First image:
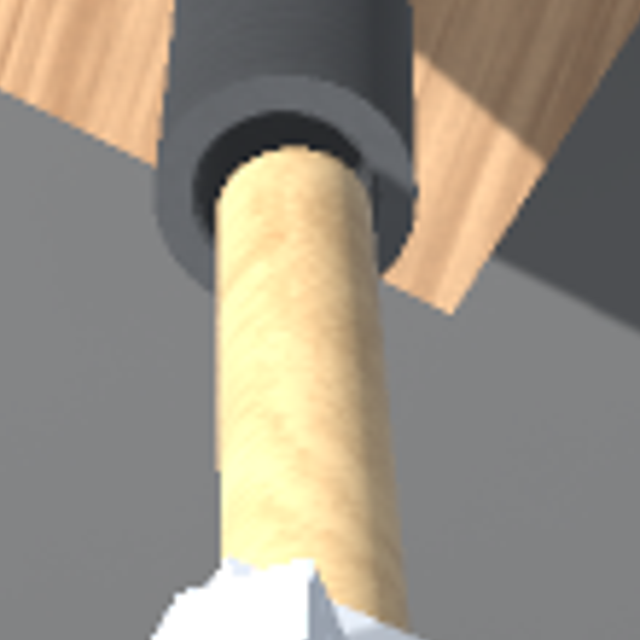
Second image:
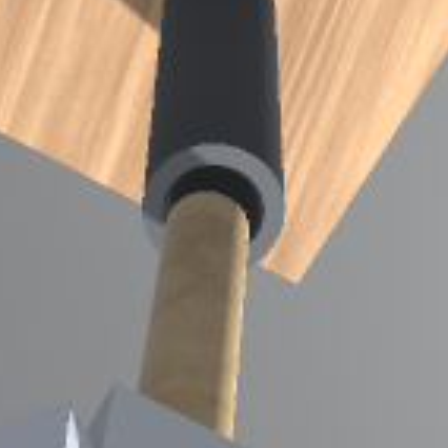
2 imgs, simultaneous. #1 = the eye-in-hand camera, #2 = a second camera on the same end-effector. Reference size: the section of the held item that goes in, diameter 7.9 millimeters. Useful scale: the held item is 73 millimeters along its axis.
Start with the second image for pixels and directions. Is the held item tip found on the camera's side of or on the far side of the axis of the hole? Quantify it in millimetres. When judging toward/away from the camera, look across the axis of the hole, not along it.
Far side, 0.4 mm
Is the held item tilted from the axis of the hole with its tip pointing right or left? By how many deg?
Right, 2 deg
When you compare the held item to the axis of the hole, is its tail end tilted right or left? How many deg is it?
Left, 2 deg
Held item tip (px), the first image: [294, 219]
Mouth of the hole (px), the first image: [285, 197]
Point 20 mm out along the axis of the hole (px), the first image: [278, 380]
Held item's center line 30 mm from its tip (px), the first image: [310, 525]
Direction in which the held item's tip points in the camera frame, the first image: [-0.05, -0.53, 0.85]
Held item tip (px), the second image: [207, 230]
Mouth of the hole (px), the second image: [213, 211]
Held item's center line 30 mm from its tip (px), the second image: [187, 384]
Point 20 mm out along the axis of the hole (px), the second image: [210, 307]
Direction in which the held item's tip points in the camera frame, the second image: [0.09, -0.49, 0.87]
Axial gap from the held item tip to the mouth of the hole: 3.5 mm
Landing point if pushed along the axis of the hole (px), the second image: [207, 215]
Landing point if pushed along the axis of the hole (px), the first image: [295, 190]
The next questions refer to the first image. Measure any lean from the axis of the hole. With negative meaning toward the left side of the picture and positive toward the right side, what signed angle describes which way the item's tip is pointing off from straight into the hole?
-2°
